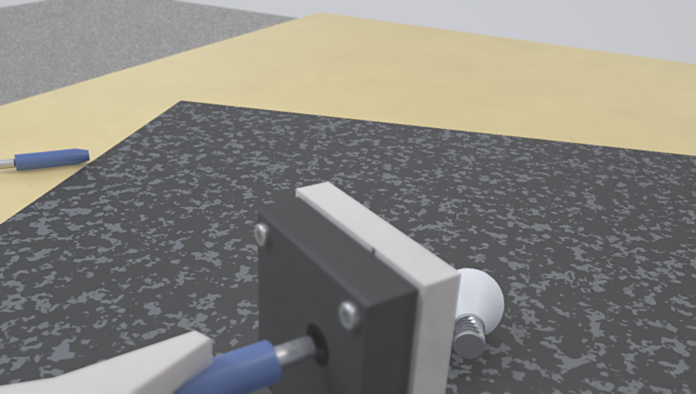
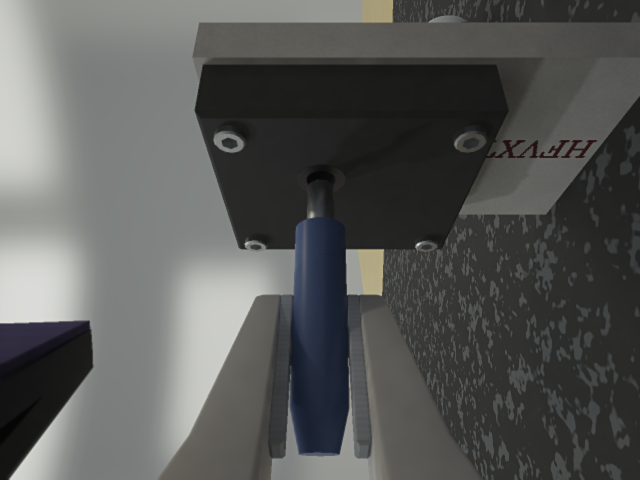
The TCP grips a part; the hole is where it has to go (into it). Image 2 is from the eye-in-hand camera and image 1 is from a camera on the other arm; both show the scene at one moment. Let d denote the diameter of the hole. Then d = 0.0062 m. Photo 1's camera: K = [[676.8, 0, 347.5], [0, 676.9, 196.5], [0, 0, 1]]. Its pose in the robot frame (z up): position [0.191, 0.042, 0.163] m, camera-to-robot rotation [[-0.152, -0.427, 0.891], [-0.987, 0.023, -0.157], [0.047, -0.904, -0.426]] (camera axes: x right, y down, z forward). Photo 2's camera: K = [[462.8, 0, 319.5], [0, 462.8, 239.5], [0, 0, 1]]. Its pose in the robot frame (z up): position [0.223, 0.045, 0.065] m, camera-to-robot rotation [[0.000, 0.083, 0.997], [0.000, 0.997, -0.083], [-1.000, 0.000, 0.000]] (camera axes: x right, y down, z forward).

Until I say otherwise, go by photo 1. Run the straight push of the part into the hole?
Yes. It's lined up and straight, so guide it straight in.
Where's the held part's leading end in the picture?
(312, 346)
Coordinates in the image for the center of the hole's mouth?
(317, 344)
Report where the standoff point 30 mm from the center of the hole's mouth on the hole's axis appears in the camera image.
(195, 388)
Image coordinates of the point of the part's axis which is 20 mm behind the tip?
(233, 374)
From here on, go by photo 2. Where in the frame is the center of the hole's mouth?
(321, 180)
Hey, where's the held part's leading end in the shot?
(320, 184)
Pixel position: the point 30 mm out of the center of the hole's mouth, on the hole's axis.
(321, 316)
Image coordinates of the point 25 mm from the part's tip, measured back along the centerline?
(320, 296)
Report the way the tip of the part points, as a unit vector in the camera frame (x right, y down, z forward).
[0.01, -0.87, 0.49]
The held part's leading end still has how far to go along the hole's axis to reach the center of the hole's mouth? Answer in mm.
1.2 mm
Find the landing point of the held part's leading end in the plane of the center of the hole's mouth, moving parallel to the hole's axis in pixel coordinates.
(320, 180)
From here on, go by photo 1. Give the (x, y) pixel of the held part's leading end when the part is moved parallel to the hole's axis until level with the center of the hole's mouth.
(317, 344)
